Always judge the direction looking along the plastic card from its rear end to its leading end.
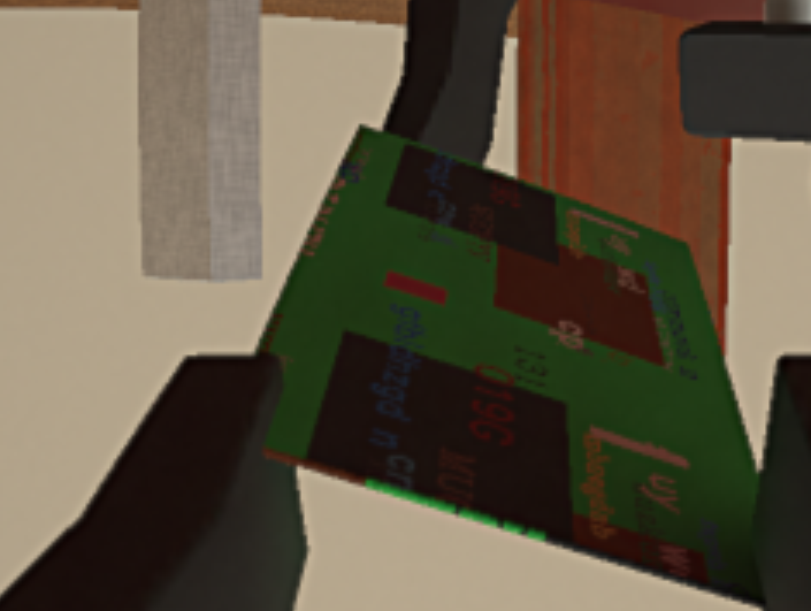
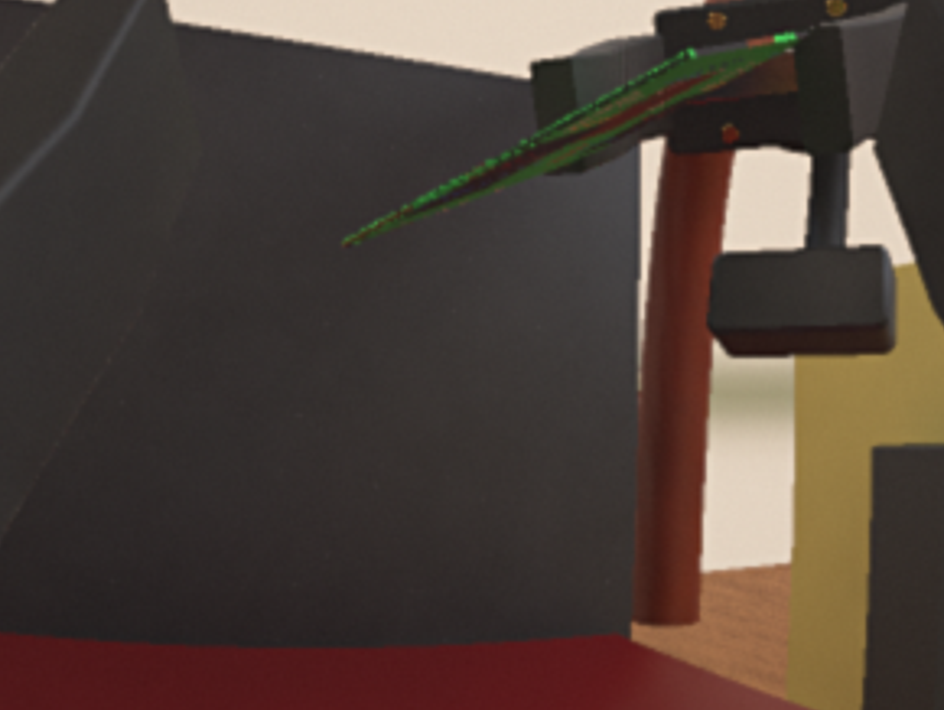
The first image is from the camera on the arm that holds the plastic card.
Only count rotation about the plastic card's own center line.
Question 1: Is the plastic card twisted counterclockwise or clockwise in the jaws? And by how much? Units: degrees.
21 degrees clockwise
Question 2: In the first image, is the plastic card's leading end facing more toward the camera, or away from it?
away
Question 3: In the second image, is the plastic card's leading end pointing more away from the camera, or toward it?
toward
